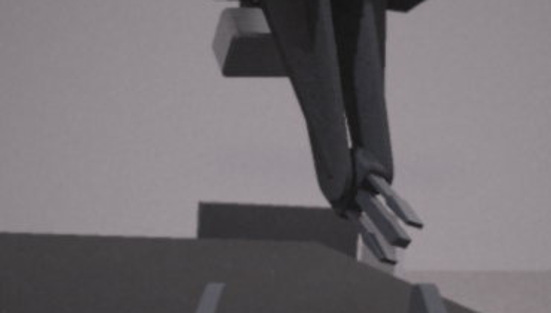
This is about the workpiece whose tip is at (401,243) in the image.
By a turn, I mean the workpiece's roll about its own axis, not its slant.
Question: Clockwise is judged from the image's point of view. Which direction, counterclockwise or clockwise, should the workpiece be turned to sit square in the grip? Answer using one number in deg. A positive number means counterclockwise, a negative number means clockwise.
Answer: 20
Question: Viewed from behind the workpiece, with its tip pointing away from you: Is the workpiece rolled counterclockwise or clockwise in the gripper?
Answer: counterclockwise
